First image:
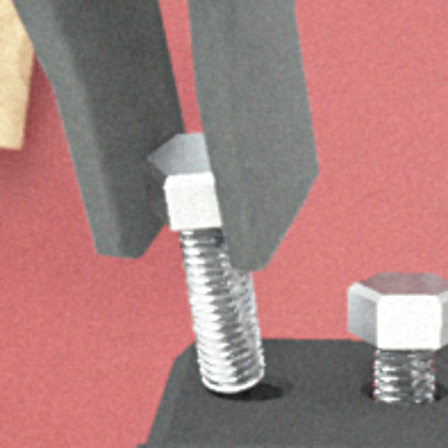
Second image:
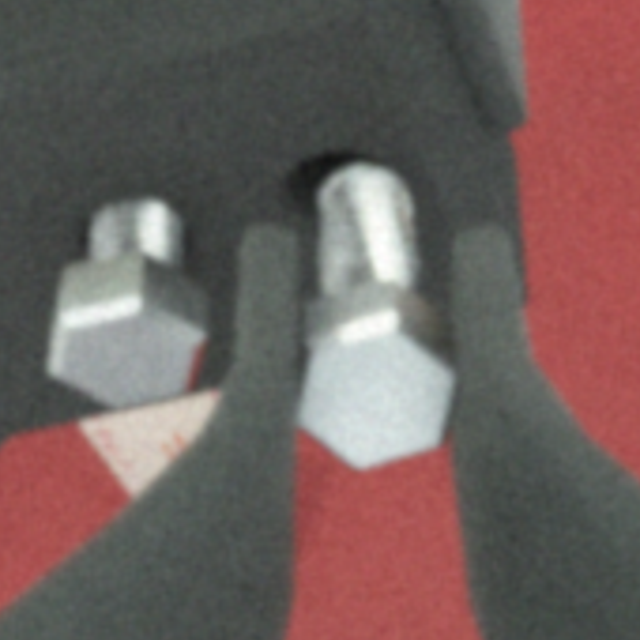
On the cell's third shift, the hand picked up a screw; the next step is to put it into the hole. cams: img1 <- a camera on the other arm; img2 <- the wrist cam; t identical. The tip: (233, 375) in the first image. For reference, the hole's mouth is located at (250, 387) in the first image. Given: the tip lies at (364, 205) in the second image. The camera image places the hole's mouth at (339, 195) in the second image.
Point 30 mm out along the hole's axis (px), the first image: (251, 64)
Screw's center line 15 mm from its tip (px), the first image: (212, 235)
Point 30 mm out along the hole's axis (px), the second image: (342, 574)
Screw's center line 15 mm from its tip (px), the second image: (371, 324)
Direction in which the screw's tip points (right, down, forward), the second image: [0.01, -0.34, 0.94]
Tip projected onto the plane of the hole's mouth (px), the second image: (364, 194)
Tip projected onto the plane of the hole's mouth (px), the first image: (233, 385)
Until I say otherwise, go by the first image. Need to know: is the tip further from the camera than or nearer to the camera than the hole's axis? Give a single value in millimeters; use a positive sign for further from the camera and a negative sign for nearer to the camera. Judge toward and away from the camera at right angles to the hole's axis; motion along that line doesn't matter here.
0.6
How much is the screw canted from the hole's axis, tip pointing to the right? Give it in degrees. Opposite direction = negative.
7
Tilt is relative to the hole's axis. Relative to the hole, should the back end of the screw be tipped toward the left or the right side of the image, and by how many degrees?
Toward the right side, 7 degrees
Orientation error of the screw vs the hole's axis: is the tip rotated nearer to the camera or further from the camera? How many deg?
16° further
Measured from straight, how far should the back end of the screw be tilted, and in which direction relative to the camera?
16°, away from the camera
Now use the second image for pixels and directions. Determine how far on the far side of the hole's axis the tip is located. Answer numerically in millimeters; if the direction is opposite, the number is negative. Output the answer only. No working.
0.0
